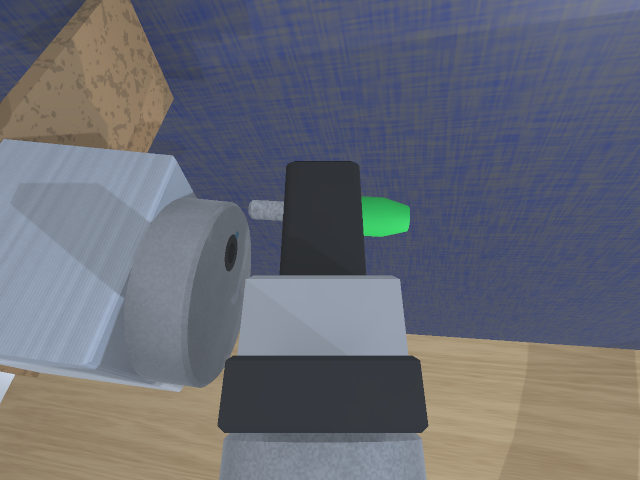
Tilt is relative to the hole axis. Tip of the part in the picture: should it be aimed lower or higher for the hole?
higher
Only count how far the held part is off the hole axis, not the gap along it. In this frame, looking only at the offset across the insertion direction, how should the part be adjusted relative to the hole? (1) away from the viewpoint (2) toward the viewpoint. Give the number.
2
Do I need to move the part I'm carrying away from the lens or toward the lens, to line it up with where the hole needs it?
I need to move it toward the lens.
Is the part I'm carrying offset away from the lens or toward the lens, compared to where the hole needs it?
It's offset away from the lens.
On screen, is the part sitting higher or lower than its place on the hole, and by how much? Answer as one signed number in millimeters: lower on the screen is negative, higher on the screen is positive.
+12.8 mm
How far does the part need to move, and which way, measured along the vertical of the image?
12.8 mm toward the bottom
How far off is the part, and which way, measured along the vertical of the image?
12.8 mm toward the top
